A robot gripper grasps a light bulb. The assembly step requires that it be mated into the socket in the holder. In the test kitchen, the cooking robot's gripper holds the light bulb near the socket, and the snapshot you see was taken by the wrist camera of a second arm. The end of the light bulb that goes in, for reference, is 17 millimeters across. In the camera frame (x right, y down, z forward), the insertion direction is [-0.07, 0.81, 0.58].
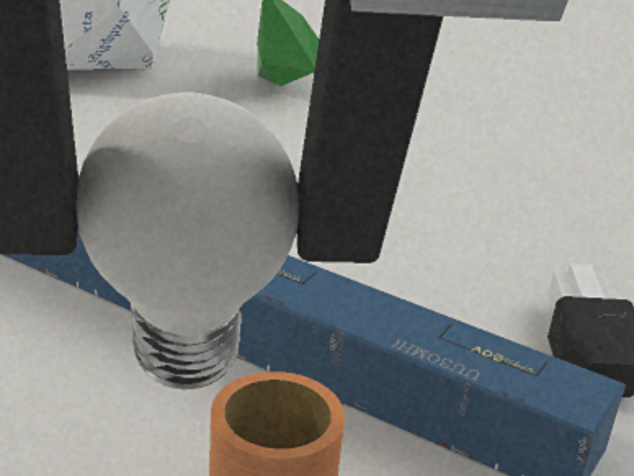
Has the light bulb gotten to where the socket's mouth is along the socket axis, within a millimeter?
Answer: no

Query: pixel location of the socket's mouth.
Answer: [277, 413]

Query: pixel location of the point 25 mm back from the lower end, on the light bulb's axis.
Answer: [187, 253]

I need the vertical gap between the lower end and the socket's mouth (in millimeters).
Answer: 11.6

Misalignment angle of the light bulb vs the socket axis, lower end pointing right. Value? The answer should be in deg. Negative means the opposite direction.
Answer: -1

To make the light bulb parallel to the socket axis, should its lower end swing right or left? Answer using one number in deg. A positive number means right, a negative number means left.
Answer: +1

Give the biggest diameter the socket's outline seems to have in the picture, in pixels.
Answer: 107

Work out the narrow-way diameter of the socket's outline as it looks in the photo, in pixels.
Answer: 68

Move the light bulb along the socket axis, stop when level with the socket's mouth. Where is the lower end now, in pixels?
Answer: [185, 403]

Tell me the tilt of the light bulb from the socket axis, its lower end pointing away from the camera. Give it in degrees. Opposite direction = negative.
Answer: +22

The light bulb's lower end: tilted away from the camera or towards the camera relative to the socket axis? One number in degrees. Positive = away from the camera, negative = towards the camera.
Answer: +22

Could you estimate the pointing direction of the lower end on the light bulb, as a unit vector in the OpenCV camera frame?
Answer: [-0.10, 0.54, 0.84]

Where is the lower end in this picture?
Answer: [185, 346]

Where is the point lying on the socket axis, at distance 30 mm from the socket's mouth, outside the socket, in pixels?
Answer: [289, 259]

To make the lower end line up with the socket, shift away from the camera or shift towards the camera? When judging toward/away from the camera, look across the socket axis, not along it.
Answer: towards
